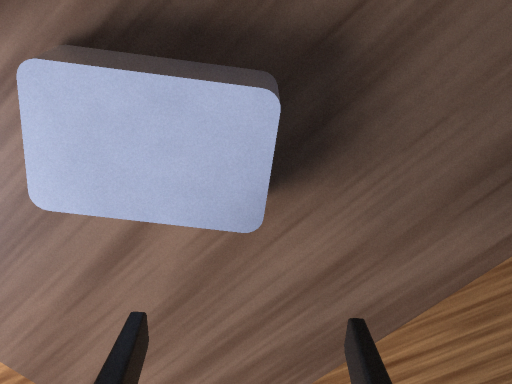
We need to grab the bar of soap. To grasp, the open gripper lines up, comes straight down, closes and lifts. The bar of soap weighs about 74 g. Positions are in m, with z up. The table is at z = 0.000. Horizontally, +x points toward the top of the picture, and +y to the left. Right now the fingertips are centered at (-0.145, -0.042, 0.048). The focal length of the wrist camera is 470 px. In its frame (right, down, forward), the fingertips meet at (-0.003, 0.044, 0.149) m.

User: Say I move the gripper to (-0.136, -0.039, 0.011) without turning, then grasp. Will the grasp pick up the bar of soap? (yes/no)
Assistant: no
